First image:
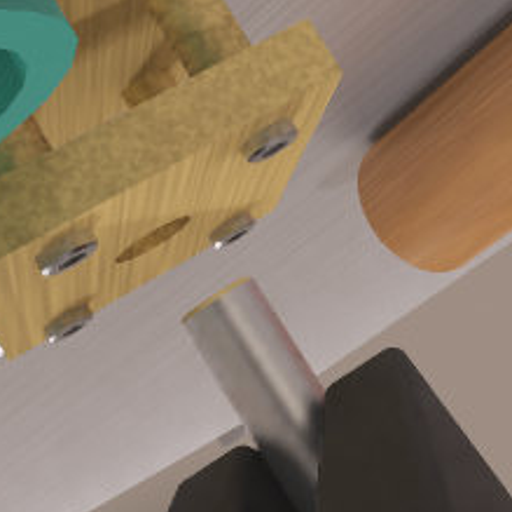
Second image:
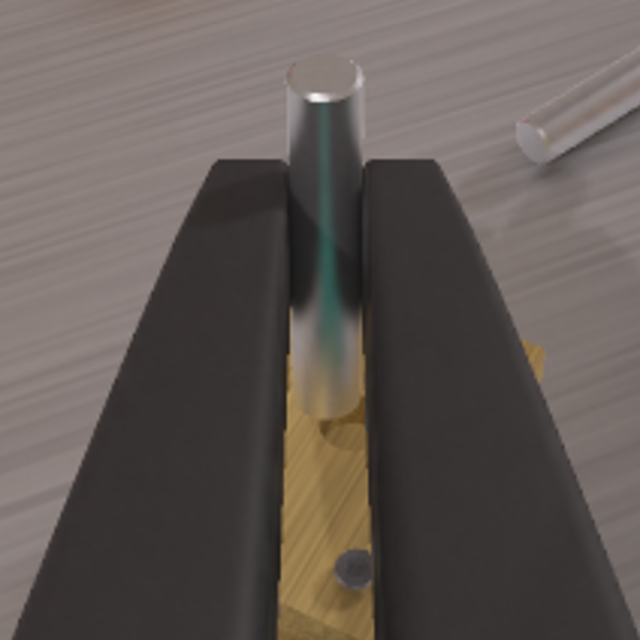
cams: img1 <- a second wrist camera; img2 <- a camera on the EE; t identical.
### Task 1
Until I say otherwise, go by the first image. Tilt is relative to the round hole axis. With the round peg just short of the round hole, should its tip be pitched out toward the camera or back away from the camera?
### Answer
Back away from the camera
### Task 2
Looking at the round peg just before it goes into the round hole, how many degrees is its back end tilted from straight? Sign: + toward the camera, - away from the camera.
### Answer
-5°
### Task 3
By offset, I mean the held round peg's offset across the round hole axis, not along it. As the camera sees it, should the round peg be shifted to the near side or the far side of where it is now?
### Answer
the far side
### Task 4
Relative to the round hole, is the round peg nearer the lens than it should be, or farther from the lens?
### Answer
Nearer
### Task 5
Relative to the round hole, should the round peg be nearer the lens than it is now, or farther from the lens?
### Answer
Farther
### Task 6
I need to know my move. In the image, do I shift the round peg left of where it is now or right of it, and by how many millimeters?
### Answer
Left of it, 1.8 mm
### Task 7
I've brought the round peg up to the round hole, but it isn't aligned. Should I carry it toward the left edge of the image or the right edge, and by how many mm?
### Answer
The left edge, 1.8 mm
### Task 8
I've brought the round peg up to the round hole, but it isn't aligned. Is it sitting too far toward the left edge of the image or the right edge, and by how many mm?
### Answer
The right edge, 1.8 mm
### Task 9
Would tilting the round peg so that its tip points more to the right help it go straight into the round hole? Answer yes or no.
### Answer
yes
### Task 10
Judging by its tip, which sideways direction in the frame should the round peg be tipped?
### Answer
Right
